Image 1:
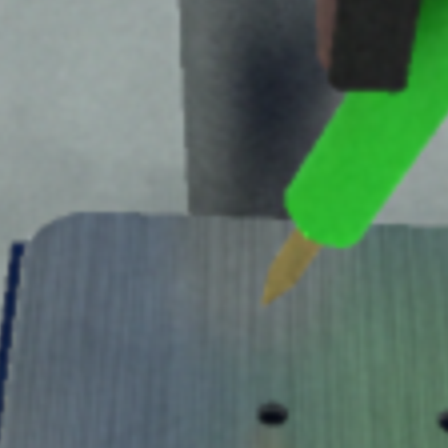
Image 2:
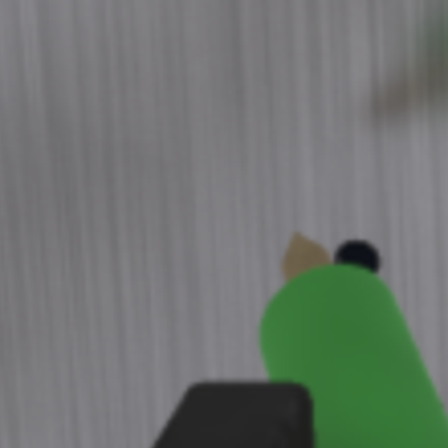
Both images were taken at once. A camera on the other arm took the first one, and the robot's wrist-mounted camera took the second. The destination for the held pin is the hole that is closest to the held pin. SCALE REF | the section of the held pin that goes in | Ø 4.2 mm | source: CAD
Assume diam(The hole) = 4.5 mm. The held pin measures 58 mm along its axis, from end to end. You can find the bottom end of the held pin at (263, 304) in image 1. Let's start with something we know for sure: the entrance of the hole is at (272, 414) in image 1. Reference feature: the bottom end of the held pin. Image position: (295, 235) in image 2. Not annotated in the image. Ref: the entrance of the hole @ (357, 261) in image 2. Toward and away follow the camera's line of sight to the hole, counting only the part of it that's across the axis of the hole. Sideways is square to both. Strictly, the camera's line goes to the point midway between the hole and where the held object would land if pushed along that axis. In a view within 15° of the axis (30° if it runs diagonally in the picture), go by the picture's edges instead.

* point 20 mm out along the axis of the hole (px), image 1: (282, 317)
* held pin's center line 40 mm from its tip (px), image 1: (408, 87)
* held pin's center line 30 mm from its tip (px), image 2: (354, 395)
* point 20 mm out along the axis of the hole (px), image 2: (307, 362)
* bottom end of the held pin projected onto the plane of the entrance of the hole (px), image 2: (329, 176)
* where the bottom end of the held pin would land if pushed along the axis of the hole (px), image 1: (257, 368)

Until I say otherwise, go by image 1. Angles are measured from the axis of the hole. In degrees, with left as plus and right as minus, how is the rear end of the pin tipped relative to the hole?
-22°

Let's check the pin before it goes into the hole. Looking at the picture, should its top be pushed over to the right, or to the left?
Left

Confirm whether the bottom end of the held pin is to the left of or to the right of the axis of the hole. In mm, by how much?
left, 3 mm

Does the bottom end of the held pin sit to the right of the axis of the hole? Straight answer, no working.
no

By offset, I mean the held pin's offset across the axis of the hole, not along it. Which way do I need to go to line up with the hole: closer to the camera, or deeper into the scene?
Closer to the camera.

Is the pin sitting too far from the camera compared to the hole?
Yes

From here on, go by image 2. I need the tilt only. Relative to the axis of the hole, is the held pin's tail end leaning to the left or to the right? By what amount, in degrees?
right, 19°
